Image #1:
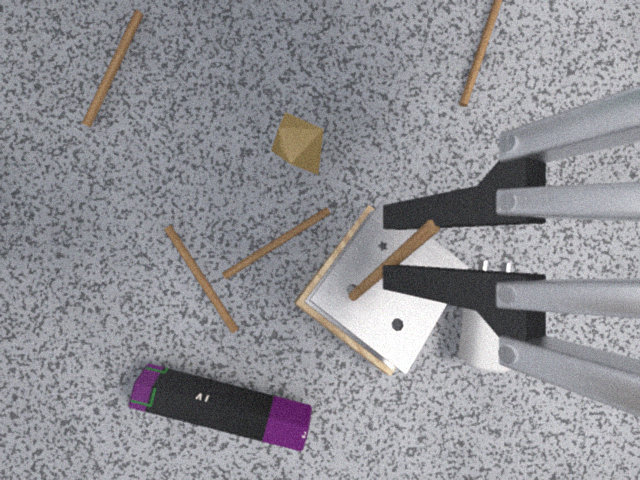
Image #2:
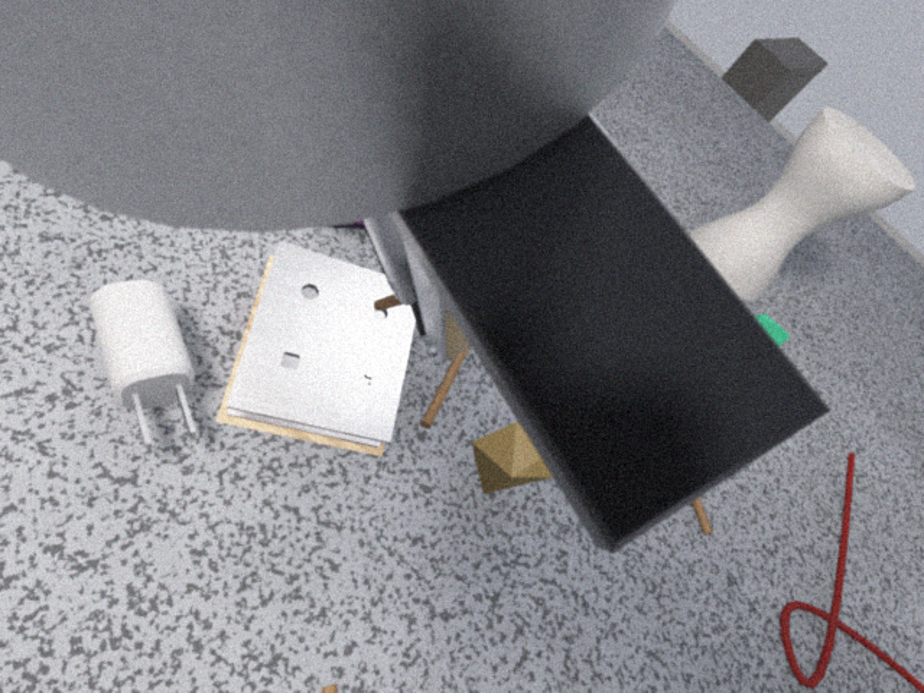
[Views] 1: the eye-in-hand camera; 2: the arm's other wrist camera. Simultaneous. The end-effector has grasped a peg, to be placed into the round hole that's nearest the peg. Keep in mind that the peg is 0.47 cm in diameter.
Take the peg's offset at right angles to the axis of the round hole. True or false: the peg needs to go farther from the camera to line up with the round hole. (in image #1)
True
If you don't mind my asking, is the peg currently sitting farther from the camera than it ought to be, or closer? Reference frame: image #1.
closer
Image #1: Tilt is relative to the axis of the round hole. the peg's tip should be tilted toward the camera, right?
no
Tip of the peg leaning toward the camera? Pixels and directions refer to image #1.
Yes
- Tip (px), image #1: (353, 296)
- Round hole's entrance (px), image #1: (352, 289)
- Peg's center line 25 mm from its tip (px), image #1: (374, 277)
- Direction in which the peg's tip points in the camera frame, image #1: [-0.28, 0.45, 0.85]
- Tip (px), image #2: (378, 305)
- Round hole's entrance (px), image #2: (381, 313)
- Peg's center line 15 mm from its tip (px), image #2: (389, 302)
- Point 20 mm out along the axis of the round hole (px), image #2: (395, 294)
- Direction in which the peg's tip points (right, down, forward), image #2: [-0.40, 0.00, 0.92]
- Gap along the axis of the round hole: 0.8 mm
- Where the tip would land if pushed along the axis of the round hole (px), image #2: (378, 305)
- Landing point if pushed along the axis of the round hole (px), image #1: (352, 296)
